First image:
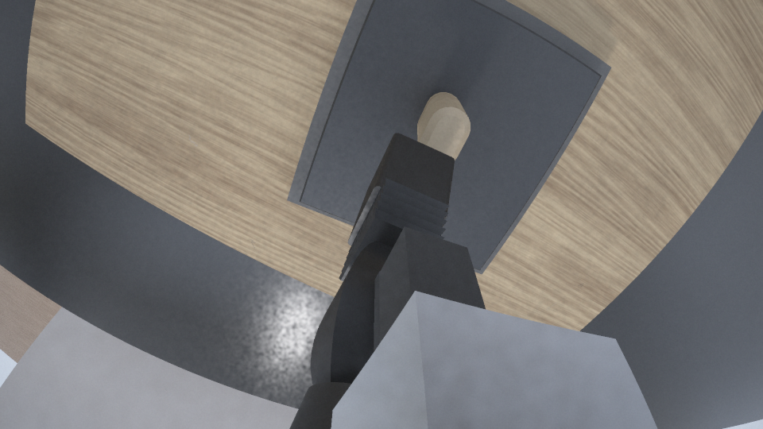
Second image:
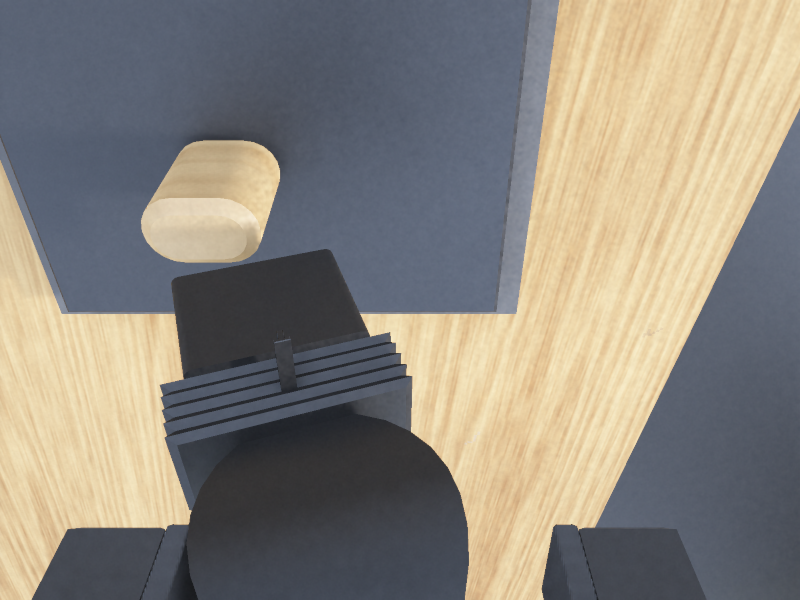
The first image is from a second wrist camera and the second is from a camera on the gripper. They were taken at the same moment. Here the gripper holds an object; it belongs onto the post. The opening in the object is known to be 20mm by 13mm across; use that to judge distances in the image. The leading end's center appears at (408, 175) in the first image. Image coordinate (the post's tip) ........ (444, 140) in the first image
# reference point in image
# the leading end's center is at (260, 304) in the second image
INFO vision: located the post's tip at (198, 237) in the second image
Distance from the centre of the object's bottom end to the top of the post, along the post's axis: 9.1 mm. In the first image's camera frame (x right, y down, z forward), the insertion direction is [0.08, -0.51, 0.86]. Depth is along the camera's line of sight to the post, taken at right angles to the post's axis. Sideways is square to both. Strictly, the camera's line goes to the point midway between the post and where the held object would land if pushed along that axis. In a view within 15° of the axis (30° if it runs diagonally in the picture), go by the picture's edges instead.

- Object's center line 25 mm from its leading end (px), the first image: (387, 249)
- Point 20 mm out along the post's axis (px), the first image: (451, 168)
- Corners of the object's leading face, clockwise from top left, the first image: (395, 130), (456, 158), (419, 213), (366, 191)
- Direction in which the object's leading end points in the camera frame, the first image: [0.23, -0.72, 0.65]
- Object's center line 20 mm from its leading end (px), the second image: (286, 396)
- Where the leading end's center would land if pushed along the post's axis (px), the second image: (269, 271)
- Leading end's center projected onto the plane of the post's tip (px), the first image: (408, 162)

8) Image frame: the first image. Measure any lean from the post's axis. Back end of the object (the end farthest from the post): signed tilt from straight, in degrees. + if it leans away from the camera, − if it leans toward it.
15.6°

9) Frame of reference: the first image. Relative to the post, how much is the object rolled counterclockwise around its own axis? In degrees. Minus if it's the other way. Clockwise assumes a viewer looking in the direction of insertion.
0.0

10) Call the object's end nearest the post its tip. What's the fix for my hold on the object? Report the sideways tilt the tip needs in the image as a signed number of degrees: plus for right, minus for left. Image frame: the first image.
-11.4°

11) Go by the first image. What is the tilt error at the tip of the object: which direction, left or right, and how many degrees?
Right, 11.4°

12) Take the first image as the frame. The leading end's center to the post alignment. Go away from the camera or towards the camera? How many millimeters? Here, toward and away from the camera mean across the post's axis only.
5.8 mm towards

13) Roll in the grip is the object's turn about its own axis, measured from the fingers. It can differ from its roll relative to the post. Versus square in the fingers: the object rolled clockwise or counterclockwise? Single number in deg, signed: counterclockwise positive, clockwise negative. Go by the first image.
-0.4

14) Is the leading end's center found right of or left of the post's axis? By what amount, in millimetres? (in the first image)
10.9 mm left

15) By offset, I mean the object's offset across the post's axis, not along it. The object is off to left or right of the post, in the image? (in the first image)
Left

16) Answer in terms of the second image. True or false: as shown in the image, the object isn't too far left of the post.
True

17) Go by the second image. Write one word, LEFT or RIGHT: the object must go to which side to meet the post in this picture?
LEFT
